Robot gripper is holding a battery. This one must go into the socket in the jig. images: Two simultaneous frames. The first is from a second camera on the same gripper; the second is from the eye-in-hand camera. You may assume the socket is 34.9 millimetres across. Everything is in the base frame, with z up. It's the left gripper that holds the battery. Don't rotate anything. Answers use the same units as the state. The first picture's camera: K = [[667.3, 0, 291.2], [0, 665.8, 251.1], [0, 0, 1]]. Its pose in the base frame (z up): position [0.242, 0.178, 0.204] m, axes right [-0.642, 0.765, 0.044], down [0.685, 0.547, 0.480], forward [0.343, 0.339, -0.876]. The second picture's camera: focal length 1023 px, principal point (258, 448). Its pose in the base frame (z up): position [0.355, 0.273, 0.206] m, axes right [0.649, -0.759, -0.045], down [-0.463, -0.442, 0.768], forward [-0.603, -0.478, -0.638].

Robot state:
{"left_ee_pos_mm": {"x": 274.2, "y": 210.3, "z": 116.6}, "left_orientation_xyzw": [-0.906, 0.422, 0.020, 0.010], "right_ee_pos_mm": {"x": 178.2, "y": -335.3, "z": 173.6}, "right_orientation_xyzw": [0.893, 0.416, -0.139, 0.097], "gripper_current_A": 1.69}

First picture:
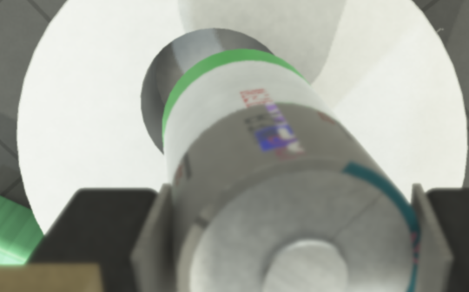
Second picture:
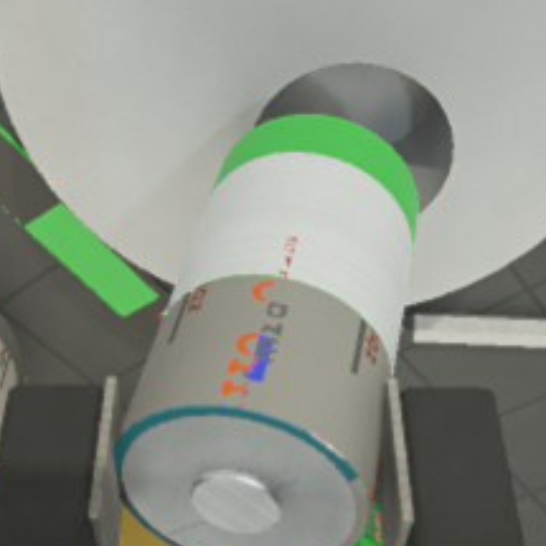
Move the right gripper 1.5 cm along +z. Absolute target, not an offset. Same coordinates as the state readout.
{"x": 178.2, "y": -335.3, "z": 188.6}
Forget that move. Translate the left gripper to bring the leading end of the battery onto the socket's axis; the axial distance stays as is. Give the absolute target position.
{"x": 277.5, "y": 205.6, "z": 116.6}
